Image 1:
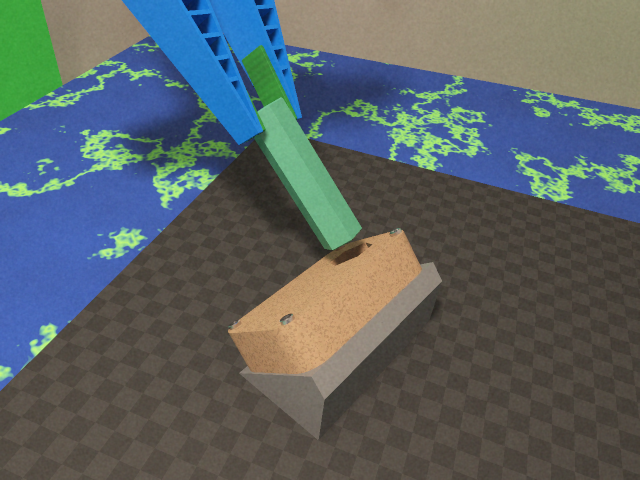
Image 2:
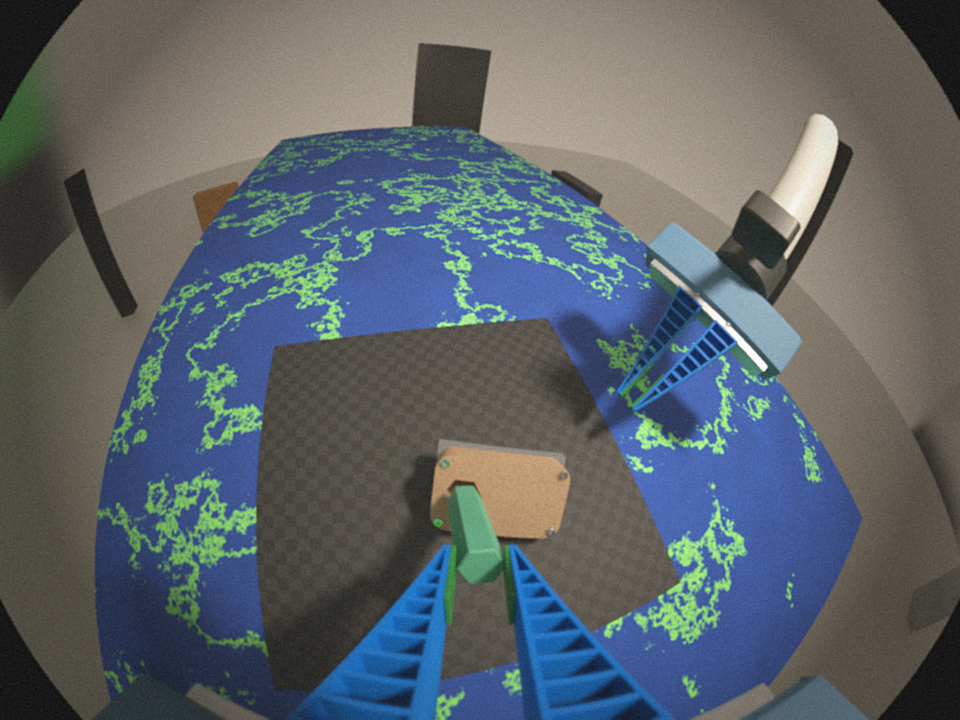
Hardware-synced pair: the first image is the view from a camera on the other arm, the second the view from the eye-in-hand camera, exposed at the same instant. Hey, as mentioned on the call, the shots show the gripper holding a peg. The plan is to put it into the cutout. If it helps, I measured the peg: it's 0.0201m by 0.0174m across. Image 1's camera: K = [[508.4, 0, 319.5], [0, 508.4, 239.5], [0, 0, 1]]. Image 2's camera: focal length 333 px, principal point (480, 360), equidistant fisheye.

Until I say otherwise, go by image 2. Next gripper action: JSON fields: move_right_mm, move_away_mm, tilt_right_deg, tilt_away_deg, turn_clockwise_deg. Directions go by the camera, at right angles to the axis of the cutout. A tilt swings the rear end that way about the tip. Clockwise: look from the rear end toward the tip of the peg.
{"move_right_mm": -1.0, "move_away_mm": 1.1, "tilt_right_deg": -6, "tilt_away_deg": -1, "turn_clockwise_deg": 8}
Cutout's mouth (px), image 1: (350, 253)
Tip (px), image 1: (343, 239)
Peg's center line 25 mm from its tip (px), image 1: (315, 193)
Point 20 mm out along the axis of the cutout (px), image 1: (331, 215)
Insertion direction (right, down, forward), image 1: [0.46, 0.87, 0.16]
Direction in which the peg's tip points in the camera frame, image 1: [0.52, 0.82, 0.23]
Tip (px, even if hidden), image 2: (464, 499)
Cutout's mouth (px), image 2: (462, 495)
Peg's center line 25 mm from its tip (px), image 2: (469, 519)
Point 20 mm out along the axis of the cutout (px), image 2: (462, 510)
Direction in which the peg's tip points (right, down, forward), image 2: [-0.14, -0.02, 0.99]
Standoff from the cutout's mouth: 7.7 mm
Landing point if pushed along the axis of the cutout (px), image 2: (464, 494)
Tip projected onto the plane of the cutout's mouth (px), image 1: (351, 254)
